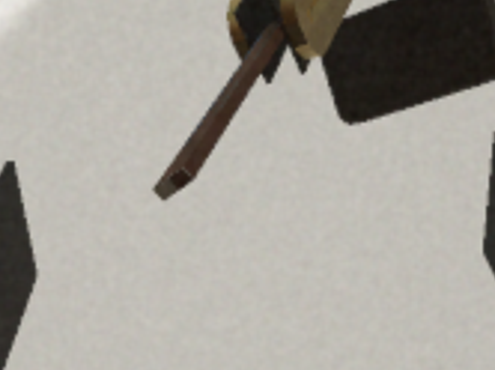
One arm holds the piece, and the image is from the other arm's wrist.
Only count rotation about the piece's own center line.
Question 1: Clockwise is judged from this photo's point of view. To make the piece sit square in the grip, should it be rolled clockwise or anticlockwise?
Clockwise

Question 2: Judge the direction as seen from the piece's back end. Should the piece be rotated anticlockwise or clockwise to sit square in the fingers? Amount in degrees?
Anticlockwise, 19°

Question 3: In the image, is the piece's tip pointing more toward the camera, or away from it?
Toward

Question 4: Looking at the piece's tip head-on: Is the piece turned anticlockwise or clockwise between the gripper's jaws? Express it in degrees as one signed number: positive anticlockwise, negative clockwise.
19
